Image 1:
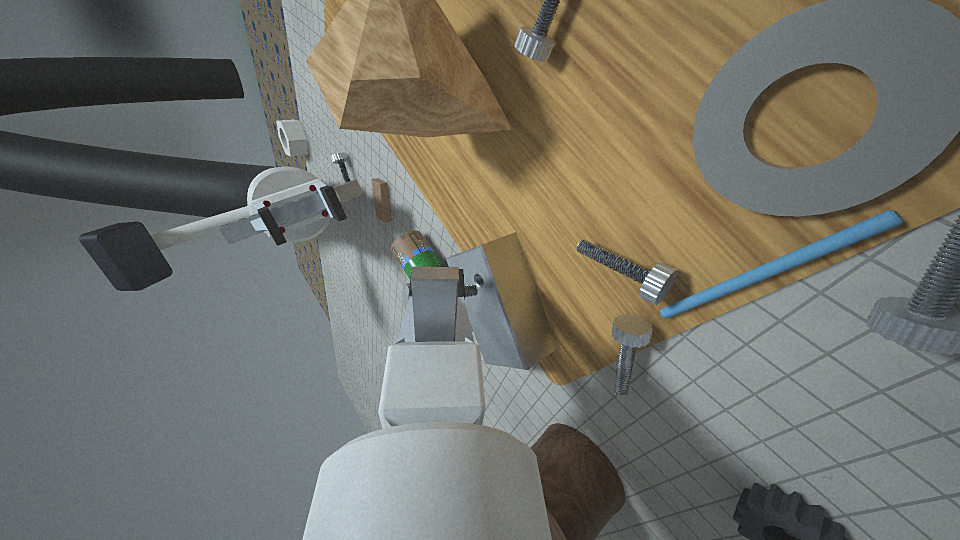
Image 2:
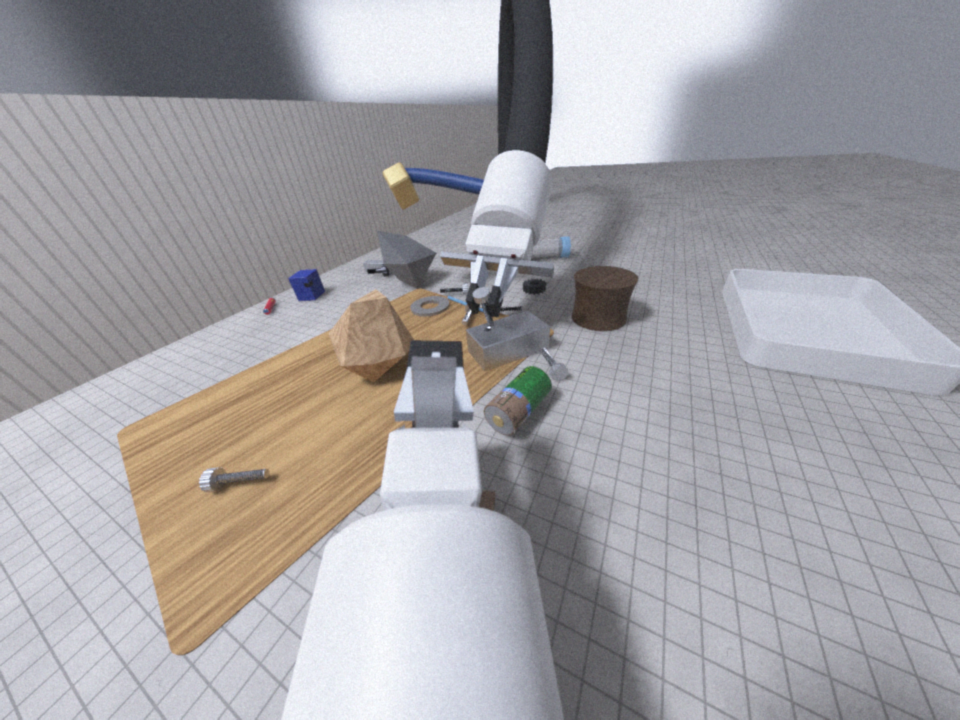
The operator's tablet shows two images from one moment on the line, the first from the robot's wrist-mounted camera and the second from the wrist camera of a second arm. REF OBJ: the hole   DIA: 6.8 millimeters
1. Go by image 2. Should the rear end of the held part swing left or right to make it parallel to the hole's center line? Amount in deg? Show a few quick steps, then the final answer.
Tip at (491, 324)
30 mm back along its center line: (482, 298)
If it were straight, that would be at (489, 293)
The difference has a component of 6.8 px left
At about 1.2 px/mm, that's 6.8 / 1.2 = 5.7 mm
Its rear end leans asin(5.7 / 30) = 11° that way, so its tip points right
So: Right, 11 degrees
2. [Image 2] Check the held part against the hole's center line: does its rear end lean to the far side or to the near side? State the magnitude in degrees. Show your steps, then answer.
If it were straight, the held part would be seen about 60° from end-on
It's seen about 49° from end-on
Its rear end leans 60 - 49 = 11° to the near side, so its tip points to the far side
So: Near side, 11 degrees
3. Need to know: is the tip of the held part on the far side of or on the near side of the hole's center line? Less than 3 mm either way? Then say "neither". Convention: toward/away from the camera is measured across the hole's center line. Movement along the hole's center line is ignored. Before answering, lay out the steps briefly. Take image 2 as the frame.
Image 2: tip at (491, 324), hole at (487, 329)
Image 1: tip at (475, 290), hole at (478, 280)
Let g be the gap along the axis, d the offset away from image 2's camera, and s the offset to the right in image 2
s ≈ 3.5 mm
In image 2 it looks 3.8 mm out along the axis: 0.86 g + 0.51 d = 3.8
In image 1 it looks 3.6 mm out along the axis: 0.83 g - 0.47 d + 0.29 s = 3.6
Solving: g = 3.8 mm, d = 1.1 mm
So: neither
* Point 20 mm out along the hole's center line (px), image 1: (447, 294)
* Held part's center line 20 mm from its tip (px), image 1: (438, 294)
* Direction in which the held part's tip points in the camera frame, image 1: [0.87, -0.09, 0.48]
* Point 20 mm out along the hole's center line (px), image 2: (486, 309)
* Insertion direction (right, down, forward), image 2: [0.08, 0.81, 0.59]
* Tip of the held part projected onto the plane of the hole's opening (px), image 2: (491, 328)
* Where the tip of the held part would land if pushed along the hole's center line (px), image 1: (480, 287)
